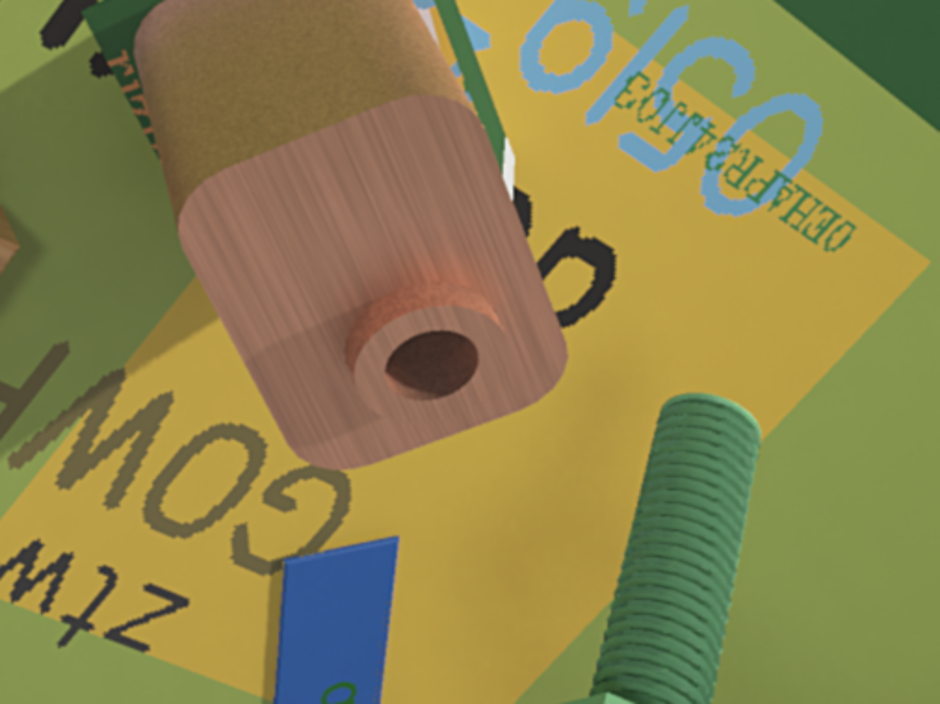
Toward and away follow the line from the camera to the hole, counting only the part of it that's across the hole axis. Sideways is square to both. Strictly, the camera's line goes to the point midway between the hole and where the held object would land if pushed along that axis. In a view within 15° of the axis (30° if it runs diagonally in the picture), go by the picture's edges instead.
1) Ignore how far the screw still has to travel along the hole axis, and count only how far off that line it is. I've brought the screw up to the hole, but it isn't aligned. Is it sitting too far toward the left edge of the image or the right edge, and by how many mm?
The right edge, 20 mm

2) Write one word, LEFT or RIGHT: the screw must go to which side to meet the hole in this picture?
LEFT

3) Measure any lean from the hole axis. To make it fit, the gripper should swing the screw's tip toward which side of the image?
Left

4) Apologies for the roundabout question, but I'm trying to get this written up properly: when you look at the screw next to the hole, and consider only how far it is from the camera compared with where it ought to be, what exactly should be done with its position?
Move it farther from the camera

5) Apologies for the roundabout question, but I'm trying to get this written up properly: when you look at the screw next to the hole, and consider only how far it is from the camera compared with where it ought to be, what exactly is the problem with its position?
It's too close to the camera

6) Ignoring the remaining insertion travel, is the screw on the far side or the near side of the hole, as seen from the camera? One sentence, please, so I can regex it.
It is on the near side.
